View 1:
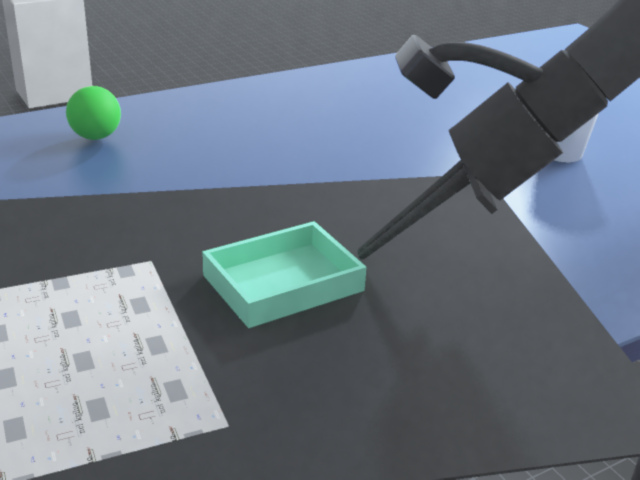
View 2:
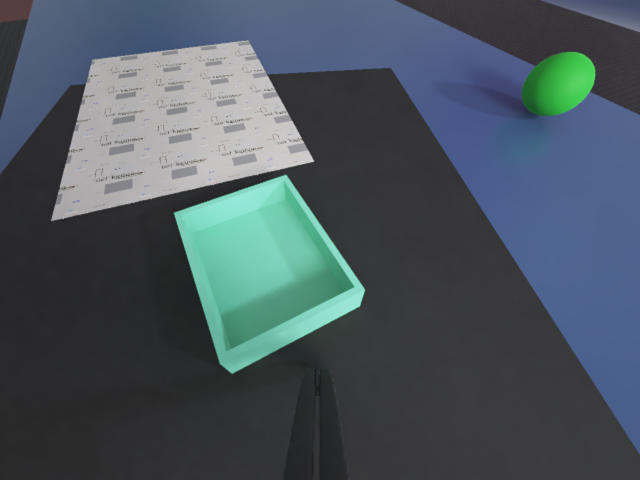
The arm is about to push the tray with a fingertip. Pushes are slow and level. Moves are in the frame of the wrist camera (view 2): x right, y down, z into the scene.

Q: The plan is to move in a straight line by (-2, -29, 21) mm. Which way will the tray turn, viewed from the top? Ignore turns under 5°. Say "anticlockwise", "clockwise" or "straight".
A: anticlockwise
